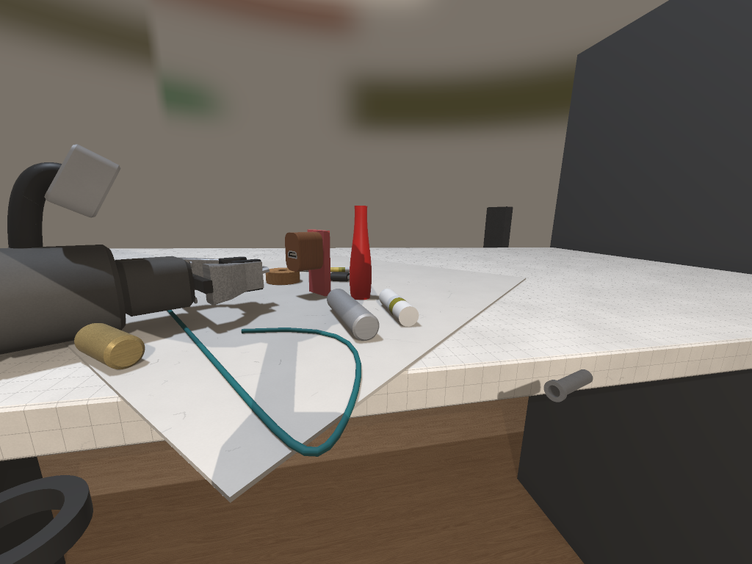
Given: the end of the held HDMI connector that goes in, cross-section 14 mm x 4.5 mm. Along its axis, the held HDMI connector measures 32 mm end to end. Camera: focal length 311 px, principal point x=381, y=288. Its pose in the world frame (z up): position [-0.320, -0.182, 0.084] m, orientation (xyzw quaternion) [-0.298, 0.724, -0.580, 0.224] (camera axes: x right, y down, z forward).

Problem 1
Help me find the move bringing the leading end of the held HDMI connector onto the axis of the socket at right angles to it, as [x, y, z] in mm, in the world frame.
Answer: [1.2, 0.0, 11.0]
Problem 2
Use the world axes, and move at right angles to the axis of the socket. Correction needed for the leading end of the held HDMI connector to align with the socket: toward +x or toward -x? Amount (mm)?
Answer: 1.2 mm +x
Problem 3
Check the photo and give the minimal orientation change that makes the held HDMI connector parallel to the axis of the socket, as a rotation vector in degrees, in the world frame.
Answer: [9, 0, 2]
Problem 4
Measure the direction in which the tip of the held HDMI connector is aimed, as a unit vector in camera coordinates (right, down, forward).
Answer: [0.71, -0.30, 0.64]
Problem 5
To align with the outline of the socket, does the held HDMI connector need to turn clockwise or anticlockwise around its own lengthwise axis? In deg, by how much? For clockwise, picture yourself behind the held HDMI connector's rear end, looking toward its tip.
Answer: Can't tell exactly from this view: somewhere between 21 degrees clockwise and 10 degrees anticlockwise. I'd look again from closer, or from another side.
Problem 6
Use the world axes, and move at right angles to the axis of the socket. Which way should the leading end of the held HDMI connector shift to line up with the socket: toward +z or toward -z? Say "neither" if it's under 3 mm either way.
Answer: +z
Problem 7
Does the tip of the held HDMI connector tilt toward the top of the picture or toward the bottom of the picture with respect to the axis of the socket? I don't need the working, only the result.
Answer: Up
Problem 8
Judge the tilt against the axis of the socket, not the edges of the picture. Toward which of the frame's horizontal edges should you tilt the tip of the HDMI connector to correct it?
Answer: Toward the bottom edge
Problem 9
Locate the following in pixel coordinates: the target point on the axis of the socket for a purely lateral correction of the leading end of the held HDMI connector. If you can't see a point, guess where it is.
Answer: x=264, y=256
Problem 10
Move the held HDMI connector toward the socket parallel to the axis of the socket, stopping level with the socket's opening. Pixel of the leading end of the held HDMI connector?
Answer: x=293, y=265
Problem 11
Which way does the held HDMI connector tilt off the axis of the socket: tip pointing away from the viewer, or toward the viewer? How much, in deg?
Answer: 3 degrees toward
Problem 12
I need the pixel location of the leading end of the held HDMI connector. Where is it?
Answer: x=266, y=268
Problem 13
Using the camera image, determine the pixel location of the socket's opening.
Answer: x=292, y=254
